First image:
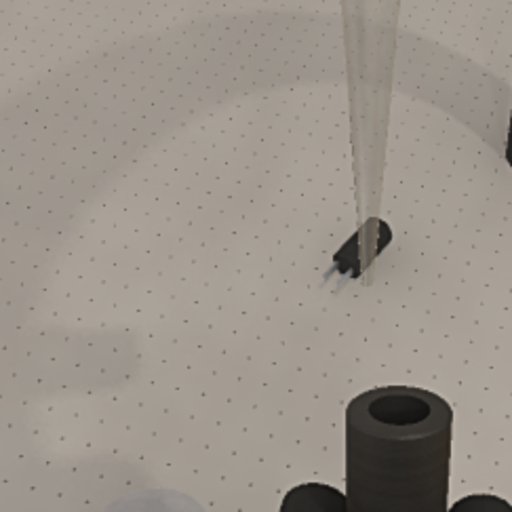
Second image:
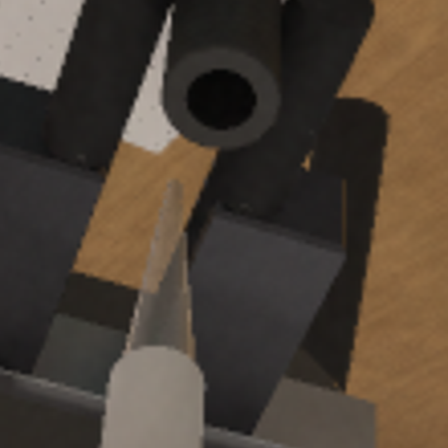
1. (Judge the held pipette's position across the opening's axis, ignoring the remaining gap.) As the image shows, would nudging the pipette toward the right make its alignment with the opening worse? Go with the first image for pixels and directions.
No
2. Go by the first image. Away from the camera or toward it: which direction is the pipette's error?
Toward the camera.
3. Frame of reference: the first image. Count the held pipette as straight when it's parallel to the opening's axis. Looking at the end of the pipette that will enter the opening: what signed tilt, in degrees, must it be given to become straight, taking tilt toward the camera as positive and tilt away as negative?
-3°
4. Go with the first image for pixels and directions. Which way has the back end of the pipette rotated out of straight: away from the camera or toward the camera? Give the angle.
Away from the camera, 3°
